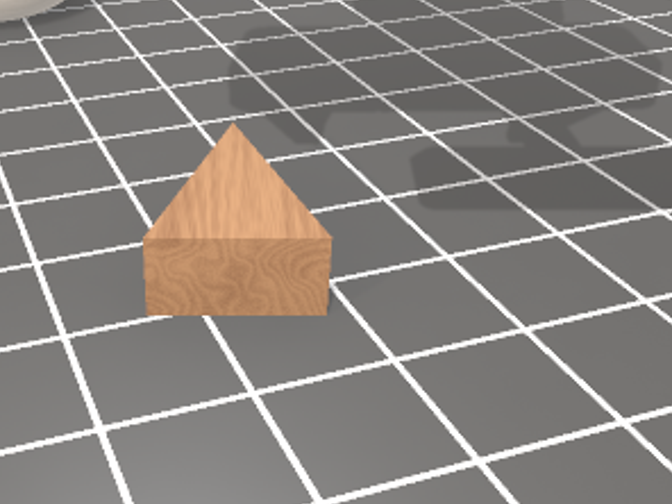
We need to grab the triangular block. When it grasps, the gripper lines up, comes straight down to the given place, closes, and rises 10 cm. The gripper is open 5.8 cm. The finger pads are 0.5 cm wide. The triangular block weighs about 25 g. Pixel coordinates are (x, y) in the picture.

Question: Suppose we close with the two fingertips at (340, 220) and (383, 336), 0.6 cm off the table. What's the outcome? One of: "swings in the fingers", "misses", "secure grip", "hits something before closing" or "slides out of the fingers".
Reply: misses
